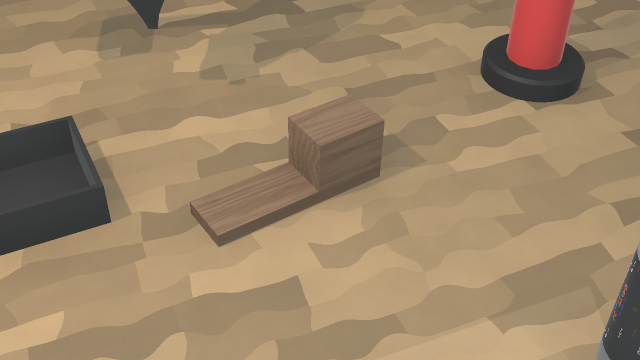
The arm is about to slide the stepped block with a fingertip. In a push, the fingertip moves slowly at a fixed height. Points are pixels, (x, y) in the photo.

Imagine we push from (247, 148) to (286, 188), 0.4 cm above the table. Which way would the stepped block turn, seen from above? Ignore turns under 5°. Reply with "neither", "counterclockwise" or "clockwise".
counterclockwise
